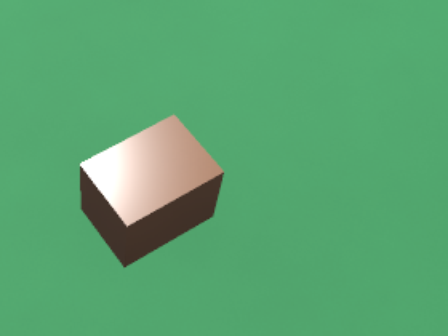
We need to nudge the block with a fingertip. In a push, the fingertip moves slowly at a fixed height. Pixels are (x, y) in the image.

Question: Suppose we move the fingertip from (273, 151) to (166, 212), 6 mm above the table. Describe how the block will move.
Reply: It slides, and turns clockwise by about 25° (seen from above).
